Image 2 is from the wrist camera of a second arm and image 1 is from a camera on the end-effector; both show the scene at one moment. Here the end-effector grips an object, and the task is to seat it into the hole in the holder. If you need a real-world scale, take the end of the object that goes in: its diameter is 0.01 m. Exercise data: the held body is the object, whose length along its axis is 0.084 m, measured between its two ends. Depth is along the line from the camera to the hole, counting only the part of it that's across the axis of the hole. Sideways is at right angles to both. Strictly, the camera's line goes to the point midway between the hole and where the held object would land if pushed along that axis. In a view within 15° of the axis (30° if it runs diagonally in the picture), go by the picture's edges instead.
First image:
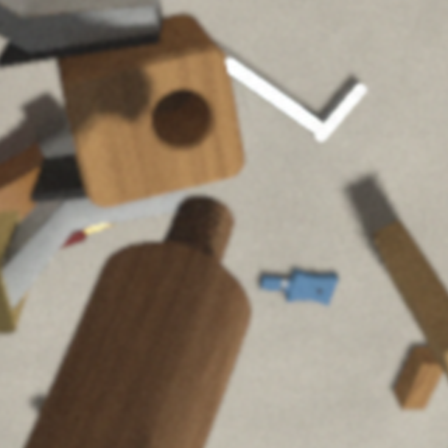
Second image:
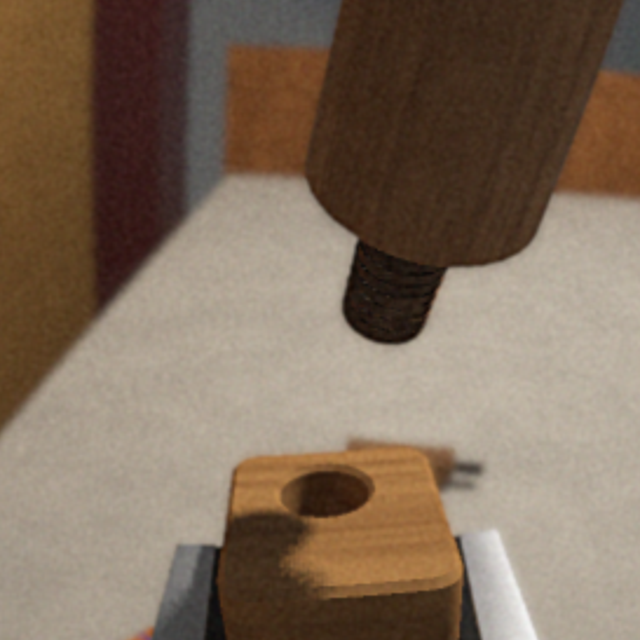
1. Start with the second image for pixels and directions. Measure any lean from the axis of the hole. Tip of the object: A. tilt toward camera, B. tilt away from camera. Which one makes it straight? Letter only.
A

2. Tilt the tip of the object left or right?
Right

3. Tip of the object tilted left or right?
Left

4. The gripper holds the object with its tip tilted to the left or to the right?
The tip is tilted to the left.

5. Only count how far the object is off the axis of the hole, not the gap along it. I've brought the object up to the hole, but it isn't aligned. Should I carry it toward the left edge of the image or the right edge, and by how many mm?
The left edge, 7.6 mm

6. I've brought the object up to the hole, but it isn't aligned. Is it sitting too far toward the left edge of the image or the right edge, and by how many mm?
The right edge, 7.6 mm

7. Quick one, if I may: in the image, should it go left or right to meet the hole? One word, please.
left

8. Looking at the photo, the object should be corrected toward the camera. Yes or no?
No

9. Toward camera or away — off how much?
1.3 mm toward the camera.

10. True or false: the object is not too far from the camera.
True
